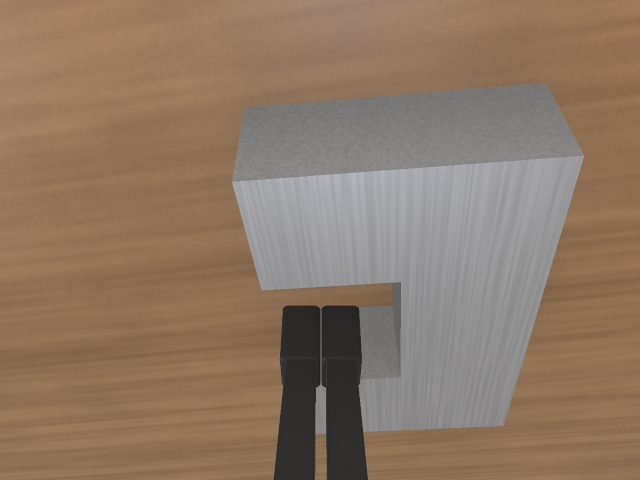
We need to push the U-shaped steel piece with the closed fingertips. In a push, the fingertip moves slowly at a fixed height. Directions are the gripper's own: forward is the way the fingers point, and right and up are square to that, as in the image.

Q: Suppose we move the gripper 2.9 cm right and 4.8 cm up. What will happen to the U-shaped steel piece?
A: It slides, and turns clockwise by about 25° (seen from above).

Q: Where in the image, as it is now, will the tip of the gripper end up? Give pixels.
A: [484, 162]
